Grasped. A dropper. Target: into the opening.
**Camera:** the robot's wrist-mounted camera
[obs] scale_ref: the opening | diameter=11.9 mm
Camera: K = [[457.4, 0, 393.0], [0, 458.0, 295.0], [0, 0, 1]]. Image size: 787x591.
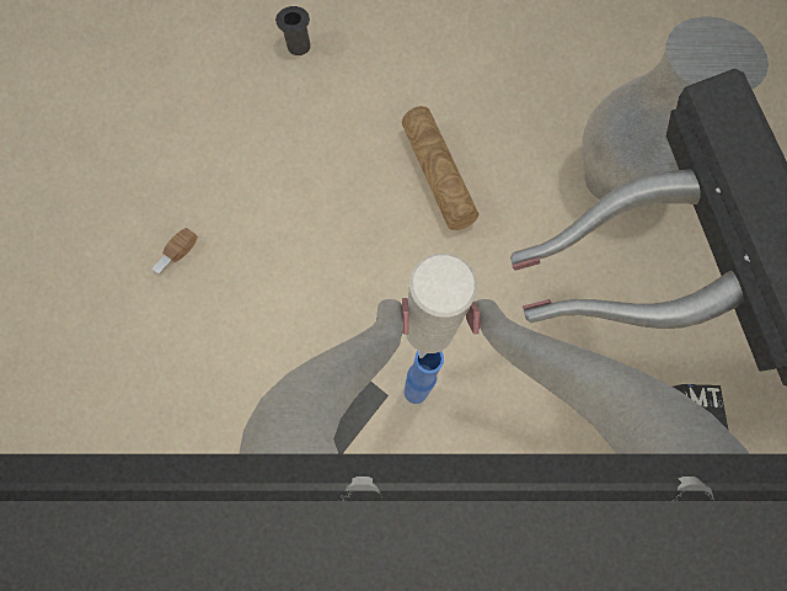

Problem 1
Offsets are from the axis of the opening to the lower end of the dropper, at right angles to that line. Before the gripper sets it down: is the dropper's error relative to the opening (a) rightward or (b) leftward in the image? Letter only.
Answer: b
